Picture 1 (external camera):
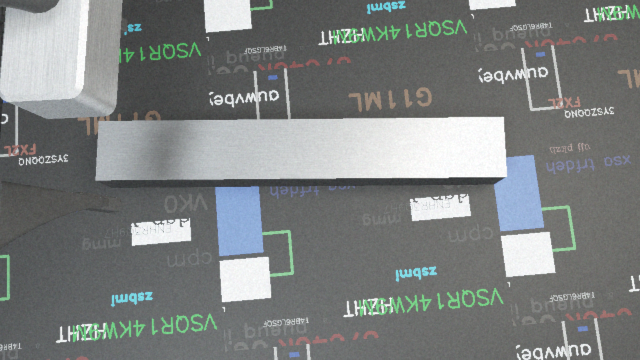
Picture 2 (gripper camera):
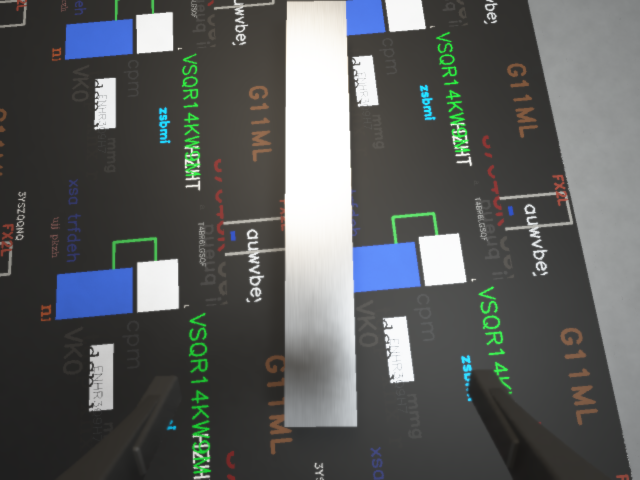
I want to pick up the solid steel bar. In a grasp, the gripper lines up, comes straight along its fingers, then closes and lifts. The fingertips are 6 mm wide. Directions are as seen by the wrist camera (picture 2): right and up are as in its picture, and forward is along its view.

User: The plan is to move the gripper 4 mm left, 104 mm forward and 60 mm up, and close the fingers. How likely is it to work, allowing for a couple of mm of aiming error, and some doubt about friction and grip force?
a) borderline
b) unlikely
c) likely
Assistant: b

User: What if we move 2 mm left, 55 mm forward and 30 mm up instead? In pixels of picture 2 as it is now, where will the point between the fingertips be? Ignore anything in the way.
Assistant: (319, 269)

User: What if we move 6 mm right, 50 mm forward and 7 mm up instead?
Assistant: (336, 321)
